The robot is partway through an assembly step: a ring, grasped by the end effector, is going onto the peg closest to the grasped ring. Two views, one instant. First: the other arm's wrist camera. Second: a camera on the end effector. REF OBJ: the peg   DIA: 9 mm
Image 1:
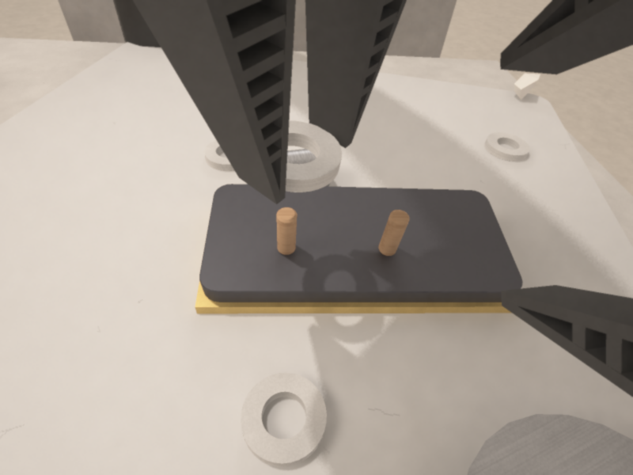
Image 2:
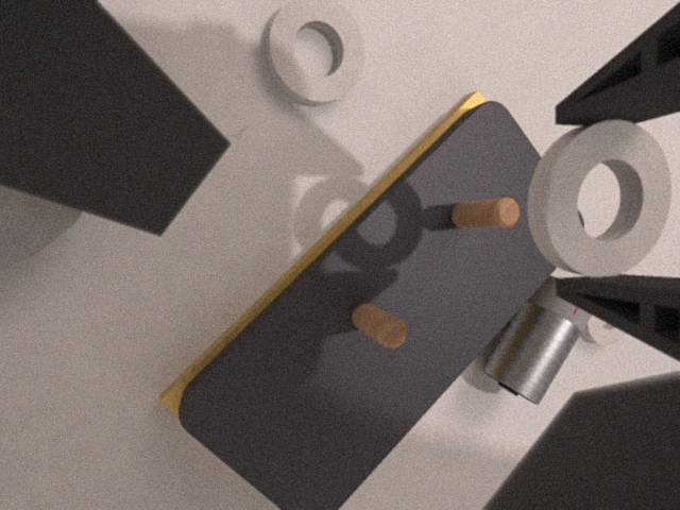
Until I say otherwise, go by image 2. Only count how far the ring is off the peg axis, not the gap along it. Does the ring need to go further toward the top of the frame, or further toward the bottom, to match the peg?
Further toward the bottom

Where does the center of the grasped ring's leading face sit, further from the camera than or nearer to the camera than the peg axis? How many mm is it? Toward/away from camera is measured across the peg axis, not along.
Nearer, 4 mm

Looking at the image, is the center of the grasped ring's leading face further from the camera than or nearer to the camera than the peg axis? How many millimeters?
Nearer, 4 mm

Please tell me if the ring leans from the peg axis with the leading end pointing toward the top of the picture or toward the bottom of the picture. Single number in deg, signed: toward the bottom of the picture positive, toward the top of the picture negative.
-4

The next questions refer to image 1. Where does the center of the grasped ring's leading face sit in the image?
(294, 160)

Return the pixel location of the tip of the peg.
(286, 213)

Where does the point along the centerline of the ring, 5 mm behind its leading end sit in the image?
(295, 149)

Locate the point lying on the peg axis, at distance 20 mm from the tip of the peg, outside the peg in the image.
(287, 180)

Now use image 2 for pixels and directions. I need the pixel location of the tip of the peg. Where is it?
(508, 212)

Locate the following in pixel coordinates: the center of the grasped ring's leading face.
(589, 201)

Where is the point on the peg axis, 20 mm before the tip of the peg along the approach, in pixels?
(558, 209)

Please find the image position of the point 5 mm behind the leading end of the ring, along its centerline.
(608, 201)

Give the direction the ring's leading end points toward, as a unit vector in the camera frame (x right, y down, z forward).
[-0.26, -0.15, 0.95]

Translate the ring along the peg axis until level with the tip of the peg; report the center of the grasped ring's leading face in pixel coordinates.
(496, 208)

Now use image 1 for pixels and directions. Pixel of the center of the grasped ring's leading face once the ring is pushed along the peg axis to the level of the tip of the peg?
(292, 220)

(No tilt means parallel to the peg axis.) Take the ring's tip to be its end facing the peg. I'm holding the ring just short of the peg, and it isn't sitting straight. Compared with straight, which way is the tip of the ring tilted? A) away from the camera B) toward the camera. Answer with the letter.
B

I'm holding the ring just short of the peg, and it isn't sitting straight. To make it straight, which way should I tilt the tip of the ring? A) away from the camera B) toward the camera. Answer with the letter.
A
